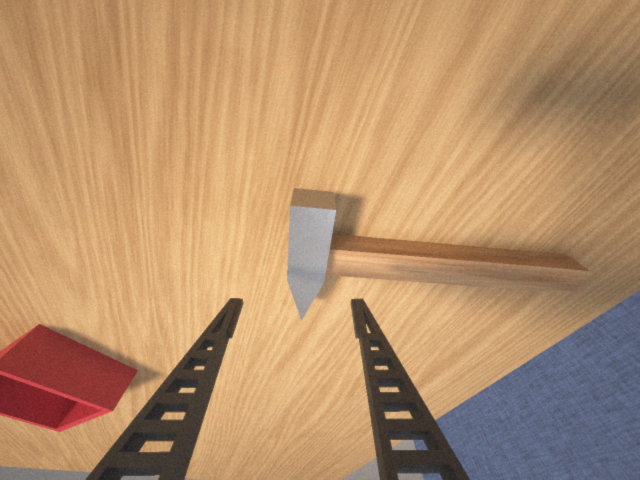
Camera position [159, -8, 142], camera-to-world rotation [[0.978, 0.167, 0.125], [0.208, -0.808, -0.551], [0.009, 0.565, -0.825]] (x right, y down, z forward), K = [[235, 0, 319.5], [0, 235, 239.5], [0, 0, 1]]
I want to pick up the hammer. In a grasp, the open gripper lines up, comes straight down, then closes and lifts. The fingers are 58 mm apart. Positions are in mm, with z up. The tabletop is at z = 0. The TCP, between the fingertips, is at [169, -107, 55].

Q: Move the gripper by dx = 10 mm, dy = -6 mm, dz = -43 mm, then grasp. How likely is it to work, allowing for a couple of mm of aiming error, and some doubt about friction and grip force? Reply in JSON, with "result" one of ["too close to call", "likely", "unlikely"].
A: {"result": "unlikely"}

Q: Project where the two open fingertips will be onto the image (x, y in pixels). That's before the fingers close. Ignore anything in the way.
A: [273, 261] and [355, 261]

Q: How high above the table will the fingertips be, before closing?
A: 12 mm
